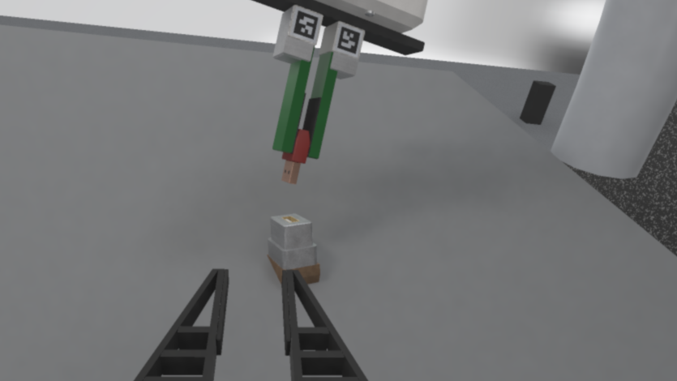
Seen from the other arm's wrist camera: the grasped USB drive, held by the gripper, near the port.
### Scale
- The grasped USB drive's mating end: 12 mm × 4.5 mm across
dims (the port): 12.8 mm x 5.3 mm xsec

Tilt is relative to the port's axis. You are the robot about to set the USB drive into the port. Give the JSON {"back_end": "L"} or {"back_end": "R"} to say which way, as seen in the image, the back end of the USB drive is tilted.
{"back_end": "R"}

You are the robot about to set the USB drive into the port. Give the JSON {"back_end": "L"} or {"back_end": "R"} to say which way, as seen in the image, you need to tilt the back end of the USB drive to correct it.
{"back_end": "L"}

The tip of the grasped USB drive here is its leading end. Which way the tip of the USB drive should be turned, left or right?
It should be turned to the right.

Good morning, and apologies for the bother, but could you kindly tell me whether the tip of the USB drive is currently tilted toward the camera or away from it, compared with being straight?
Toward

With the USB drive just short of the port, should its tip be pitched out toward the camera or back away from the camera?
Back away from the camera
